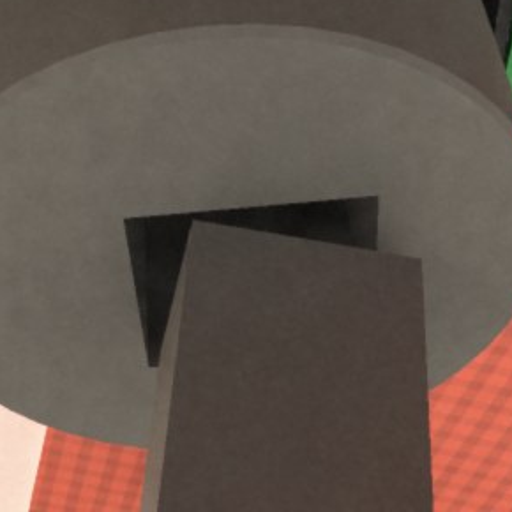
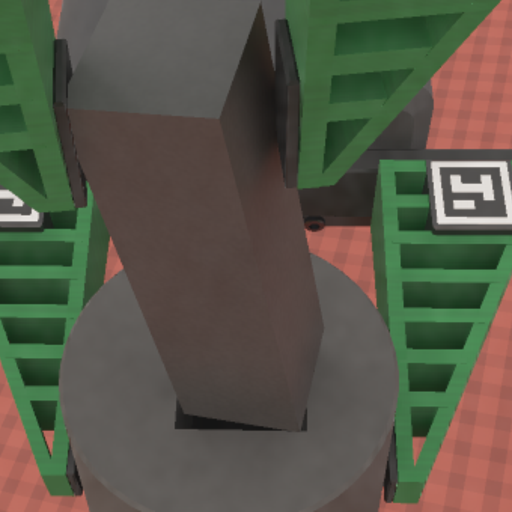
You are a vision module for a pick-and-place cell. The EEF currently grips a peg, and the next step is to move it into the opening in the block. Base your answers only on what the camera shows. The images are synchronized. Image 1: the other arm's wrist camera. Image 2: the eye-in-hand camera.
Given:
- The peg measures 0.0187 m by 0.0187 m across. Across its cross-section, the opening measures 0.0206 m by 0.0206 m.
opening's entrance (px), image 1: (256, 286)
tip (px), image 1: (284, 307)
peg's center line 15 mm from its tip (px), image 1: (276, 467)
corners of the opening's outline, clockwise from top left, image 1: (122, 218), (379, 195), (372, 346), (148, 367)
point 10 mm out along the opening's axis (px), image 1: (267, 385)
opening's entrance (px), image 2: (242, 372)
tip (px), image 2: (255, 370)
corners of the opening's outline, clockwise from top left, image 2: (182, 318), (304, 319), (307, 431), (174, 429)
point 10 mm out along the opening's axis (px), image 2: (240, 338)
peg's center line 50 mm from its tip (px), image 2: (194, 164)
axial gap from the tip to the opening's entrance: 1.9 mm
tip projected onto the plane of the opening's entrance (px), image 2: (255, 376)
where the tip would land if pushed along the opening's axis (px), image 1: (282, 289)
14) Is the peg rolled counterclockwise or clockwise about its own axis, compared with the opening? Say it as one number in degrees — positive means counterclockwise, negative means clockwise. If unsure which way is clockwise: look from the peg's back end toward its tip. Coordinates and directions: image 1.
-13
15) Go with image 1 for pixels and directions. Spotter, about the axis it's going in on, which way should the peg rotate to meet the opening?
Counterclockwise
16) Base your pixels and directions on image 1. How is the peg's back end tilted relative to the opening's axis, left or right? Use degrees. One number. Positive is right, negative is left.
-8
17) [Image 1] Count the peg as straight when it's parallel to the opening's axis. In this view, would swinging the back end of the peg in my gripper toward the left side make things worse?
Yes
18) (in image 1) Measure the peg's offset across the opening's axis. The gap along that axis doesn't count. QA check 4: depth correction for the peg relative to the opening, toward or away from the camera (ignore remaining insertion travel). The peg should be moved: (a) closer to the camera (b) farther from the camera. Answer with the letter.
a
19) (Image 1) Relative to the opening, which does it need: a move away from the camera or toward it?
toward
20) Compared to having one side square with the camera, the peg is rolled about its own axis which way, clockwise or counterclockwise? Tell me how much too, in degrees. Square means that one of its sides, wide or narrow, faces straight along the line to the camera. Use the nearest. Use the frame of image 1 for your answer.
clockwise, 10°
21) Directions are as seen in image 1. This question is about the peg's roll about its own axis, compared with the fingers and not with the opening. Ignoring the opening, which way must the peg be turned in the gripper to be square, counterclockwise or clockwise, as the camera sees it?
It must be turned counterclockwise in the gripper.
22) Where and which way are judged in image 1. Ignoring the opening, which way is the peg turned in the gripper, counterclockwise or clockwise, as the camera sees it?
It's turned clockwise in the gripper.
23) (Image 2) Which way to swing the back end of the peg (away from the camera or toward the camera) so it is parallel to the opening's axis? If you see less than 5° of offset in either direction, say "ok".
ok
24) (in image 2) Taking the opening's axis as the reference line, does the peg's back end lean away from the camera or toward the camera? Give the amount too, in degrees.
toward, 1°
